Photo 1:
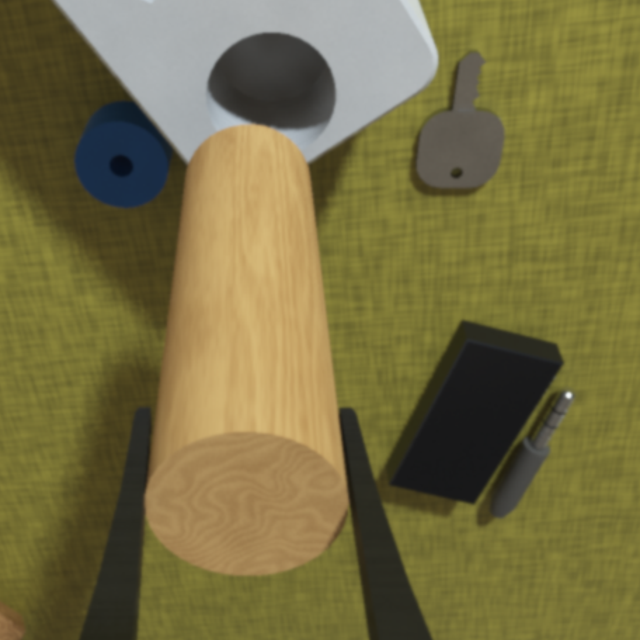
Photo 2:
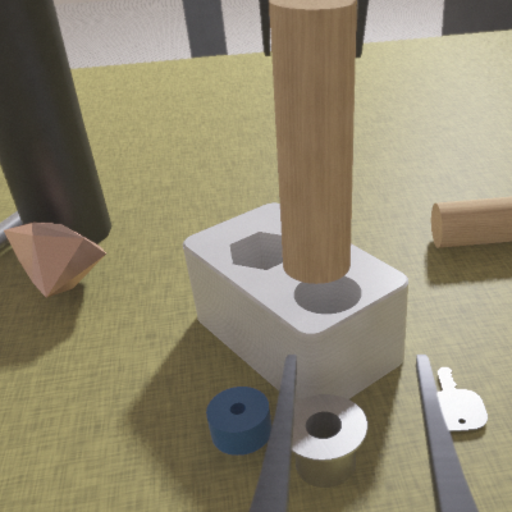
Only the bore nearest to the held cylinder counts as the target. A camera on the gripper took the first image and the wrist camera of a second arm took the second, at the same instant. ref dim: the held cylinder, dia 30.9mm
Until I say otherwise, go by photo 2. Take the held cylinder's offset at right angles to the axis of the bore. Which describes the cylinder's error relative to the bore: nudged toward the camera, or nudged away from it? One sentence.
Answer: It's nudged toward the camera.
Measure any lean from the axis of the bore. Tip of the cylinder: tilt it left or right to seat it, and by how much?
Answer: Right by 1.9°
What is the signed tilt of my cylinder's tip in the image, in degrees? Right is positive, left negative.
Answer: -1.9°
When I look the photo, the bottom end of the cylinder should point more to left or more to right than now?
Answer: right
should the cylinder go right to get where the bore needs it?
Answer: yes
